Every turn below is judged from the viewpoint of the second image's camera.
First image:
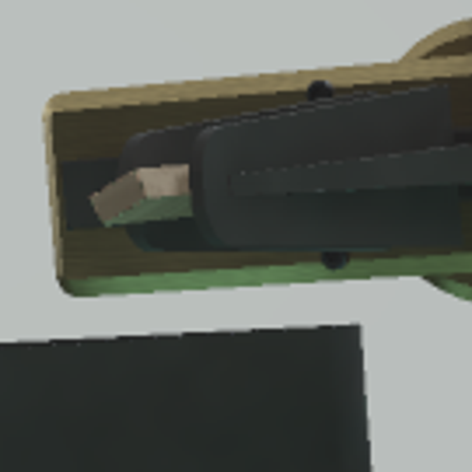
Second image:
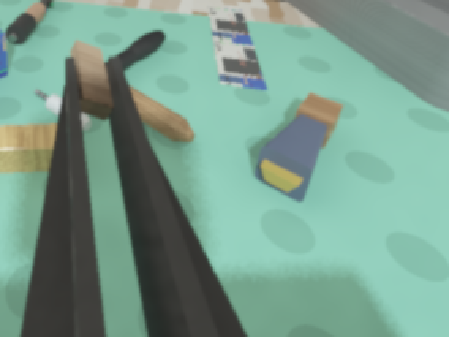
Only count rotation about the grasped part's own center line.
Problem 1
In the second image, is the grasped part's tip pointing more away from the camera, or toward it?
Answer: Away
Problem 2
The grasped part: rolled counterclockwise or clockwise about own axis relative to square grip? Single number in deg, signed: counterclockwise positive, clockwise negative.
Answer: -24
